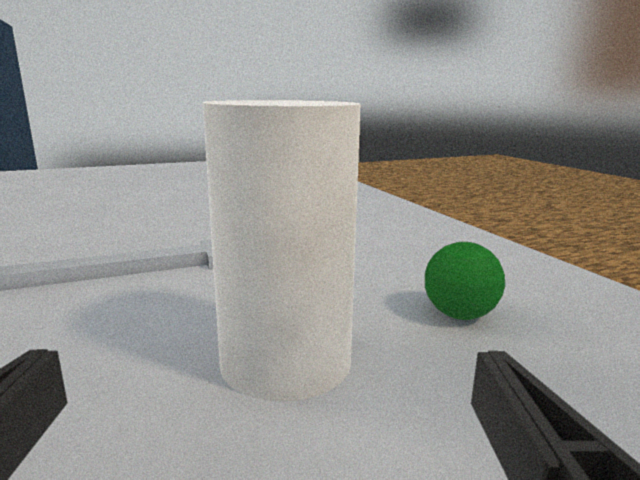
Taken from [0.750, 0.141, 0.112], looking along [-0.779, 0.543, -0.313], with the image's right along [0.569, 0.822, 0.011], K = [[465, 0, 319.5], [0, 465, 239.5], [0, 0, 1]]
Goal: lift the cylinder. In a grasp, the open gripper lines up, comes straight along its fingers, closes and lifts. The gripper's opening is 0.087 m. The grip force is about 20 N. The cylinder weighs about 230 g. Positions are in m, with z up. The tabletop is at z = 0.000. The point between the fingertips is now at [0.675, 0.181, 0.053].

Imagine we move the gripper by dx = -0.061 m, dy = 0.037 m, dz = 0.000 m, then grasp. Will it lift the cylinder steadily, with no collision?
No

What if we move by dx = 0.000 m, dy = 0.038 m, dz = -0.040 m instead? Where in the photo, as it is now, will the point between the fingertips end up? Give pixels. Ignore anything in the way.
[390, 454]

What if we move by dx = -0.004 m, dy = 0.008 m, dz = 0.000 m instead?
[292, 357]
